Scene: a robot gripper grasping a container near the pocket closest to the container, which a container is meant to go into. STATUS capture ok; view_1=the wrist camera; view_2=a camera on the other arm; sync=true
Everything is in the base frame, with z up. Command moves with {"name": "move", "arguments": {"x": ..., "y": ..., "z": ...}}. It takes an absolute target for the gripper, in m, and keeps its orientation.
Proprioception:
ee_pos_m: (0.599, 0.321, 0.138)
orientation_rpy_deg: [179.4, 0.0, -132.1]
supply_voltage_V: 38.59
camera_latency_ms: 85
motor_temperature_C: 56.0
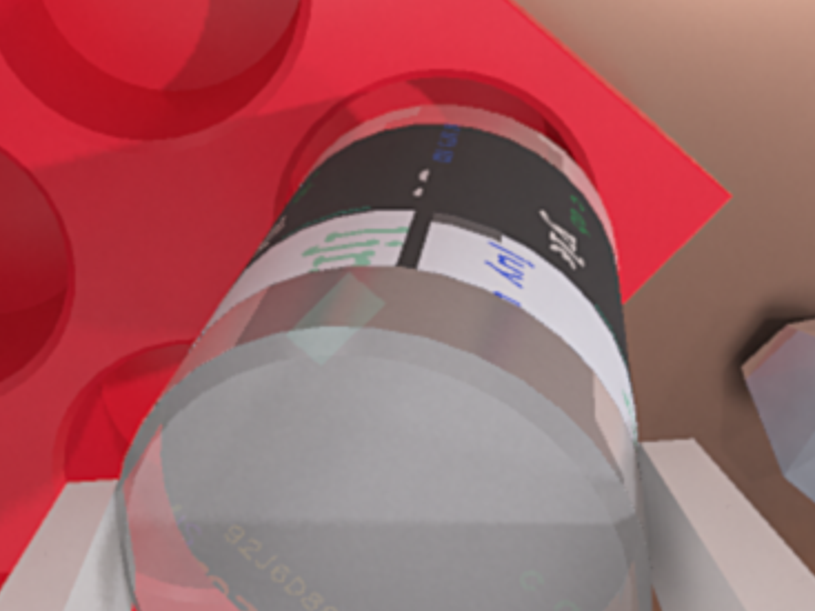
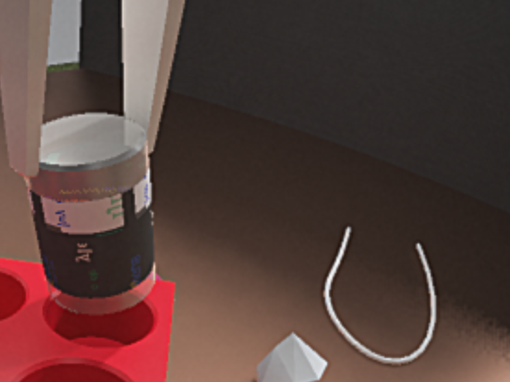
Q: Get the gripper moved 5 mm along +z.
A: {"name": "move", "arguments": {"x": 0.599, "y": 0.321, "z": 0.143}}

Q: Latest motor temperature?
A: 56.0 C
